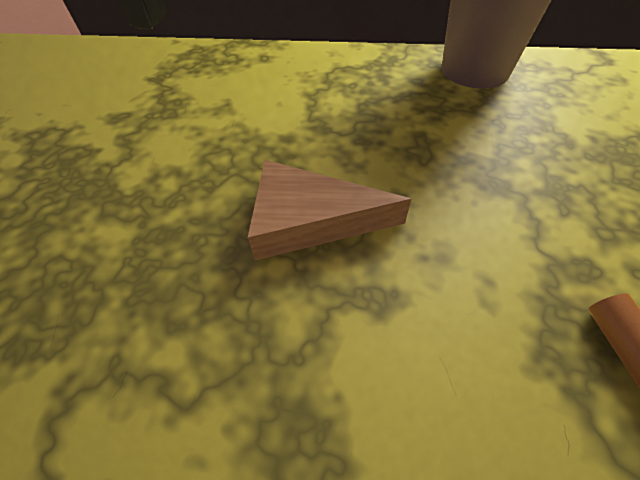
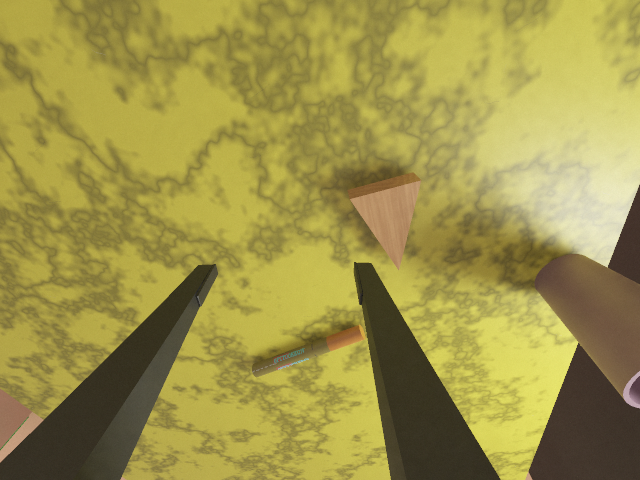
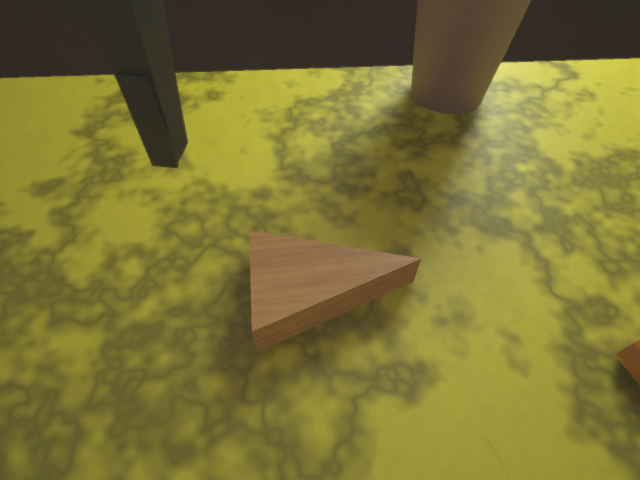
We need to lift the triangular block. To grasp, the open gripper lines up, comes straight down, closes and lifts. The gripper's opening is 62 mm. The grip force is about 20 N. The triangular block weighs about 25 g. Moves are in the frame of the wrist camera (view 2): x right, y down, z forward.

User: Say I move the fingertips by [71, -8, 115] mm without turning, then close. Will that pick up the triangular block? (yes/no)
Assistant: yes
